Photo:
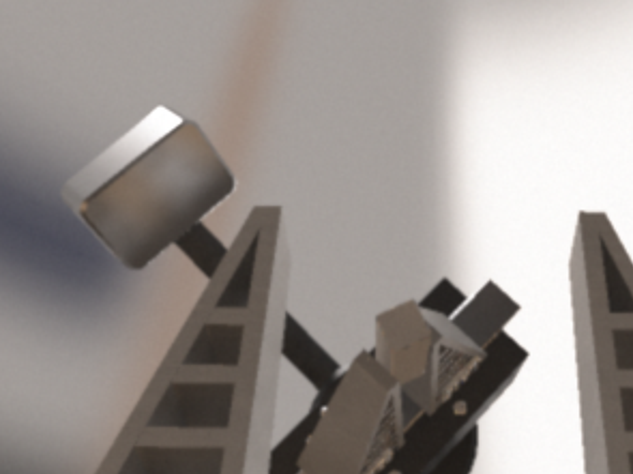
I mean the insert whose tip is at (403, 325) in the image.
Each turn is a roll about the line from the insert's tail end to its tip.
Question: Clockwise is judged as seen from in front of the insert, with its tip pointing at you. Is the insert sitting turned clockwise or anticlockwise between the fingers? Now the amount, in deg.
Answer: 21° clockwise
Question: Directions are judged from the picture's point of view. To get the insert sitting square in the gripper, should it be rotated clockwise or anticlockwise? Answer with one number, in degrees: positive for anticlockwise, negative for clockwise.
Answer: +21
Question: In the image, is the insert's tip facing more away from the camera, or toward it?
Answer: toward
